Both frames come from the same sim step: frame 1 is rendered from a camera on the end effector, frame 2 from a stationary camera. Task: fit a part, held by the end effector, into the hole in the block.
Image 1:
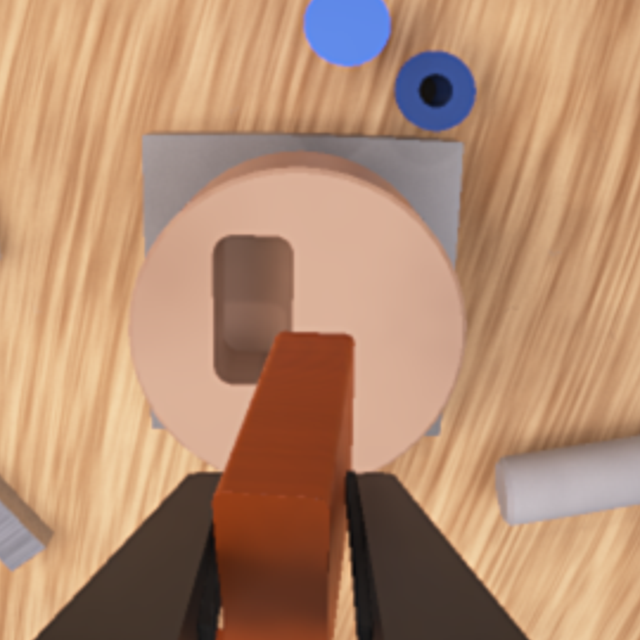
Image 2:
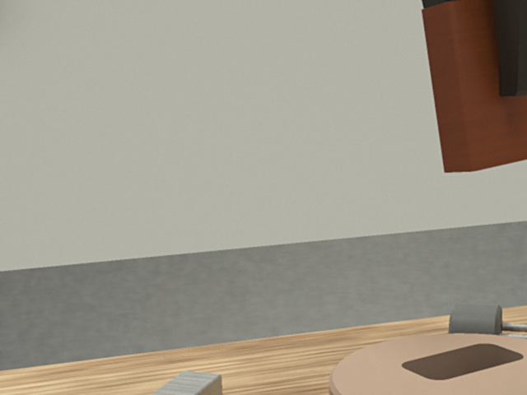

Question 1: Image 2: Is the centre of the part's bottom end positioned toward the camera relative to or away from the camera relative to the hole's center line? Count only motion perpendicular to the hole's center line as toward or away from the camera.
Toward
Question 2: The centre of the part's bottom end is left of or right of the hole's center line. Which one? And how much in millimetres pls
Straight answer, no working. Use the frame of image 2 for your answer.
Right, 10.6 mm
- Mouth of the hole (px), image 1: (252, 312)
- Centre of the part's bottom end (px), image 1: (314, 419)
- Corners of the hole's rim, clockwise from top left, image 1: (212, 234), (294, 236), (291, 386), (213, 384)
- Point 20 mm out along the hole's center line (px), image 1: (246, 337)
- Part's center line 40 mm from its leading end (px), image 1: (282, 566)
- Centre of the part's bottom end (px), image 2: (497, 163)
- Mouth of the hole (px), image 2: (463, 360)
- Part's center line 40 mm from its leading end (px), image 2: (479, 27)
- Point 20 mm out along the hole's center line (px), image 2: (462, 300)
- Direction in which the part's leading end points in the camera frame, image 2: [0.16, 0.98, 0.10]
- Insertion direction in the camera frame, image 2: [0.04, 0.99, 0.16]
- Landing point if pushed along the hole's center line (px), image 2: (497, 373)
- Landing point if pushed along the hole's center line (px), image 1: (312, 311)
